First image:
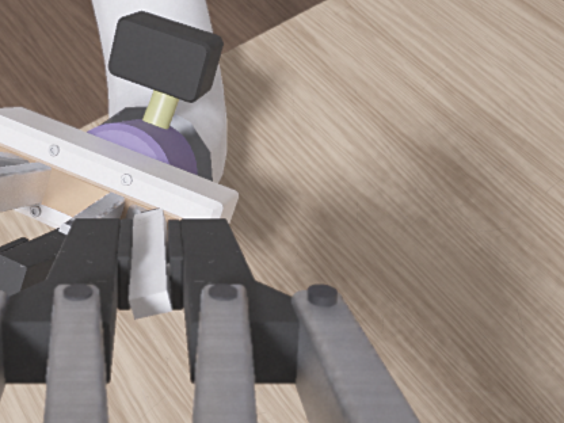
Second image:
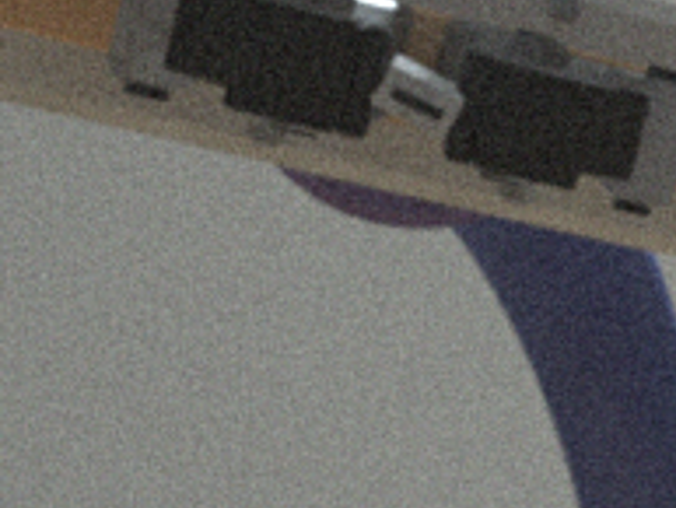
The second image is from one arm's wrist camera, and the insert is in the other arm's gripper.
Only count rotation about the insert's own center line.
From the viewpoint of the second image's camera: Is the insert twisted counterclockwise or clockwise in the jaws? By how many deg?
Clockwise, 14.2 degrees
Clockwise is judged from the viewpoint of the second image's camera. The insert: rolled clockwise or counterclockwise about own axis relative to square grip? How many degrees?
Clockwise, 14.2 degrees
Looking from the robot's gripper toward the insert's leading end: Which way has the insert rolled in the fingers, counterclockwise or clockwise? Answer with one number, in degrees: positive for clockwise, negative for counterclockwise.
-14.2
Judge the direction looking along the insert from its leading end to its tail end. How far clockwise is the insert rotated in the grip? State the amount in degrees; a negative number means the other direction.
14.2
